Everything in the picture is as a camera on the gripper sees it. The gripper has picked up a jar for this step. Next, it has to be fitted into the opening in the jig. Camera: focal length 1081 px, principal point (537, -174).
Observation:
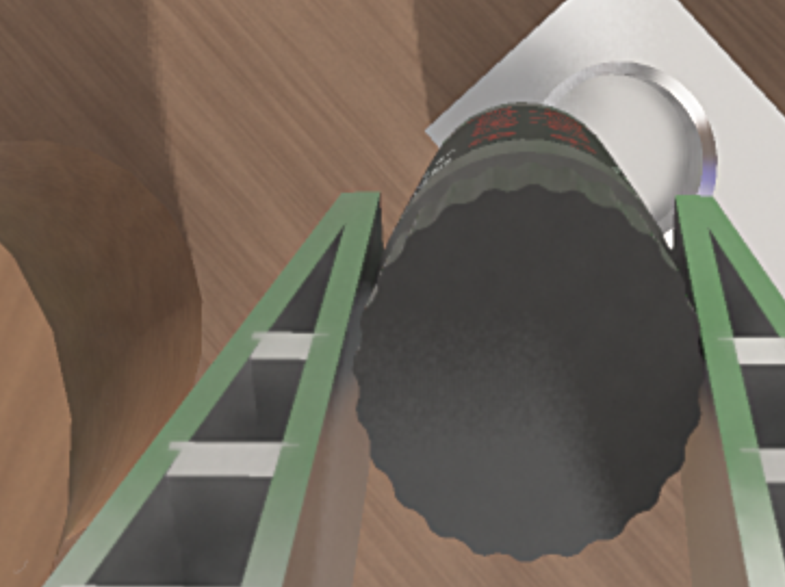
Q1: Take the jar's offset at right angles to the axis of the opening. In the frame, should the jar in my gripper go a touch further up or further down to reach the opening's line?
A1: up
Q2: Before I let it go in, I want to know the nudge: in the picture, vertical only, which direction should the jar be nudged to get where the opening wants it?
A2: Up
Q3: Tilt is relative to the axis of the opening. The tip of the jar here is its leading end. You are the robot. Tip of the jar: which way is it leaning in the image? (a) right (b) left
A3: a
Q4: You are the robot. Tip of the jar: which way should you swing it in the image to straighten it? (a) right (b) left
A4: b
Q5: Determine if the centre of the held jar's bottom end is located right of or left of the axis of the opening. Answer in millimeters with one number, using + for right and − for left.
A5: -17.8
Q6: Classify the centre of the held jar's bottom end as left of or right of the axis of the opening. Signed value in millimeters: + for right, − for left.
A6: -17.8
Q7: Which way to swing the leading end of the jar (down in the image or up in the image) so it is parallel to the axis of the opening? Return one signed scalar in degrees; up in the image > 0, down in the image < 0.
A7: -3.5
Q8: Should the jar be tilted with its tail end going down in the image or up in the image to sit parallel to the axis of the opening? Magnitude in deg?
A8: up, 3.5°
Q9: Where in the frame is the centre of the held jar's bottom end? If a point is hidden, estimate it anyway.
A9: (522, 202)
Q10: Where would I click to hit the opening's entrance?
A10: (621, 159)
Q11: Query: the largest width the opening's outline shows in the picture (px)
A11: 176 px
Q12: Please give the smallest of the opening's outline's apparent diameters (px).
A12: 167 px
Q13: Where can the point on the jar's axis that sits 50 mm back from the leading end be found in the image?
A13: (526, 298)
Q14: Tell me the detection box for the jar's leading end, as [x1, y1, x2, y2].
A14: [437, 116, 606, 292]
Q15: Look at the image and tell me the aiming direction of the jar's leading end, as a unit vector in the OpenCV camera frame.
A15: [-0.02, 0.17, 0.99]
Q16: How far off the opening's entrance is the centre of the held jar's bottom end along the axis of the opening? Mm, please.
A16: Hard to tell when looking along the axis: about 24 to 44 mm. A look from the side would settle it.
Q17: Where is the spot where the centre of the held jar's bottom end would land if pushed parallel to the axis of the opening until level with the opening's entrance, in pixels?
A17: (515, 181)
